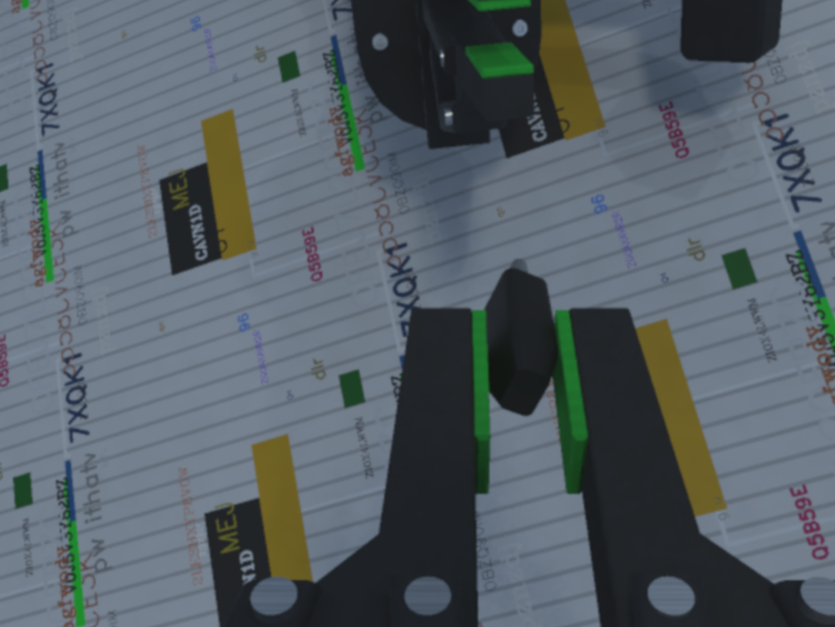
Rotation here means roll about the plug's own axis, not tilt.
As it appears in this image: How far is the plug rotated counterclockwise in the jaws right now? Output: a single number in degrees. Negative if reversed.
-23
